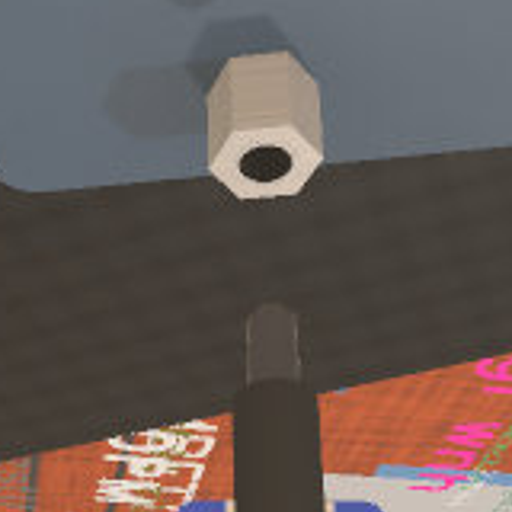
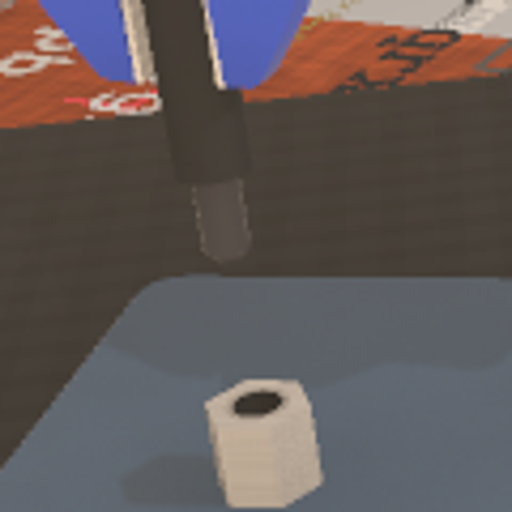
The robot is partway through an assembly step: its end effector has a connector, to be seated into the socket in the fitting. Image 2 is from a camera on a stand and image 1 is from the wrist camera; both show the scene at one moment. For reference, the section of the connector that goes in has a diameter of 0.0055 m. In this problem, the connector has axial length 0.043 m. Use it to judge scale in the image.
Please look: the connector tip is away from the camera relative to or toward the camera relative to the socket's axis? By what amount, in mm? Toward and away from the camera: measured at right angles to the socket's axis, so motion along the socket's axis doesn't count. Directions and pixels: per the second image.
toward, 0.6 mm
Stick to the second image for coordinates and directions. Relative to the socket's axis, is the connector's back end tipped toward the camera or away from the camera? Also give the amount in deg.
0°
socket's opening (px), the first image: (265, 164)
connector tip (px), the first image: (271, 314)
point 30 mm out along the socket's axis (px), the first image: (275, 385)
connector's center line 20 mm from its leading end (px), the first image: (278, 475)
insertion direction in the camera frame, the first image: [0.00, -0.92, 0.39]
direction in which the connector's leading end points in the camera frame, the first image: [0.00, -0.92, 0.39]
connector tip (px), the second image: (228, 254)
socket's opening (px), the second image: (257, 404)
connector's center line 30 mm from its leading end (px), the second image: (186, 13)
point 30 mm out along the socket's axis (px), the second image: (218, 178)
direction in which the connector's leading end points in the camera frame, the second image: [0.08, 0.89, 0.45]
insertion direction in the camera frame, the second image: [0.08, 0.89, 0.45]
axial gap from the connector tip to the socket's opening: 20.5 mm
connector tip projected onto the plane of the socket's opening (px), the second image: (254, 406)
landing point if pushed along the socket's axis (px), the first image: (264, 168)
